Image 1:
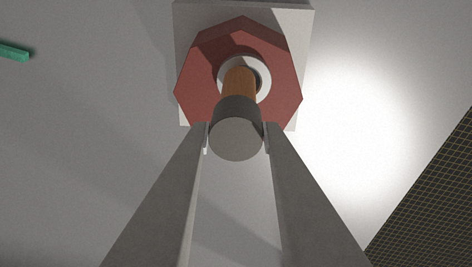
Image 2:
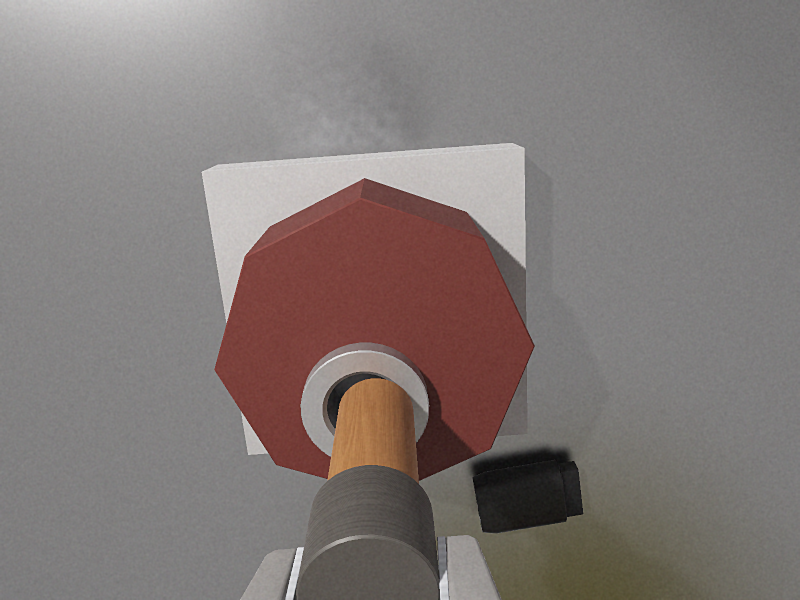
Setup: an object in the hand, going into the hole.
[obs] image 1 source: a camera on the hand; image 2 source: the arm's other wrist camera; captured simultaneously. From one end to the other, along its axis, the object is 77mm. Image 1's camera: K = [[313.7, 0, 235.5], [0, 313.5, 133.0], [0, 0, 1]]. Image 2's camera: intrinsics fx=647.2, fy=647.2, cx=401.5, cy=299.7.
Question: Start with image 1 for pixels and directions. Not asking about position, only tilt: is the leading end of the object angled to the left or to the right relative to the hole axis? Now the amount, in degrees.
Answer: 0°
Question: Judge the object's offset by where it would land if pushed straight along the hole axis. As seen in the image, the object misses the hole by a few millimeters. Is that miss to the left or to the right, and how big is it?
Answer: To the left, 3.4 mm
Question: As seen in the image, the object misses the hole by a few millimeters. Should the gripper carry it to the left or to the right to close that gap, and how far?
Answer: To the right, 3.4 mm
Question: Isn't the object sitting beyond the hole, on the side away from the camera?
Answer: No
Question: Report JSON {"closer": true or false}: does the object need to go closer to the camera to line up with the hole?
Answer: {"closer": false}
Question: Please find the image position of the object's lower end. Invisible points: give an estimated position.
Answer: (239, 81)
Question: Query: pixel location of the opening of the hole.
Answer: (244, 82)
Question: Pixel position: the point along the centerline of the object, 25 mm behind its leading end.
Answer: (238, 96)
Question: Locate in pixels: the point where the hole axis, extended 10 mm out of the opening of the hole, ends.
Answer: (243, 88)
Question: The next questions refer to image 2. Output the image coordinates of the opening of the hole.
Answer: (365, 410)
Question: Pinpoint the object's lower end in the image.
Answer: (376, 412)
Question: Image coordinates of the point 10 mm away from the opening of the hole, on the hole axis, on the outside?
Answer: (364, 426)
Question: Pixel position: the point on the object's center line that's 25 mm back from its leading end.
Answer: (374, 455)
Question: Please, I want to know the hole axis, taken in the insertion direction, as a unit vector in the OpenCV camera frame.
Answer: [-0.02, -0.31, 0.95]
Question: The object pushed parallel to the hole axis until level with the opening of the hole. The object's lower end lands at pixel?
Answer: (376, 412)
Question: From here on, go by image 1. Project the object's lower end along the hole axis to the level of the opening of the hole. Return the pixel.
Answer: (239, 81)
